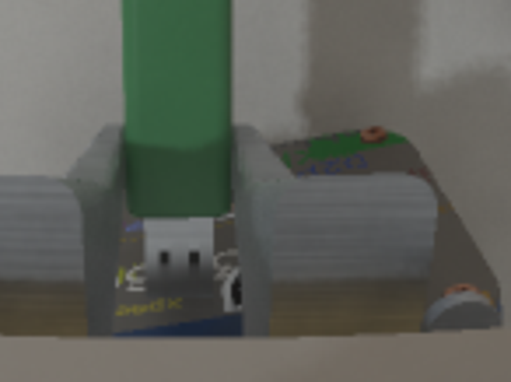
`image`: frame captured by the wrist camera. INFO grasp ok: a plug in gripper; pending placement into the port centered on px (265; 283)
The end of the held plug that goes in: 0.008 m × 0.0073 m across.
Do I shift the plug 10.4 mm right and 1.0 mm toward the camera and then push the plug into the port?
No. Tilt the plug's rear end 10.0 deg left, pivoting on its tip. Then make that move, and guide it straight in.
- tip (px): (179, 284)
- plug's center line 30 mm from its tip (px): (177, 48)
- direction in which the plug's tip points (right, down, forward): [0.01, 0.96, 0.27]
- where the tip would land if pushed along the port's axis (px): (181, 295)
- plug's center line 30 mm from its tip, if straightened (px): (131, 54)
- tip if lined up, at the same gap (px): (263, 272)
